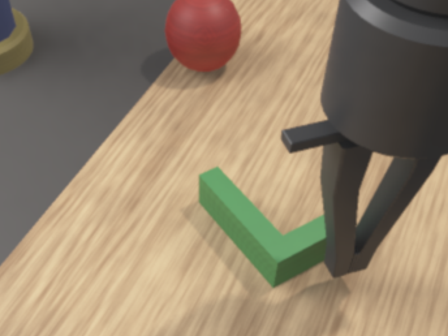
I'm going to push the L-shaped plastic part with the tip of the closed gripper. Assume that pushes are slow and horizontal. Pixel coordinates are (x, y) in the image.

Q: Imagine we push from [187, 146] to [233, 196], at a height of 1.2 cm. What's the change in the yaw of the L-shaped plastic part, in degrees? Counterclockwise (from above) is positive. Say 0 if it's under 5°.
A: 0
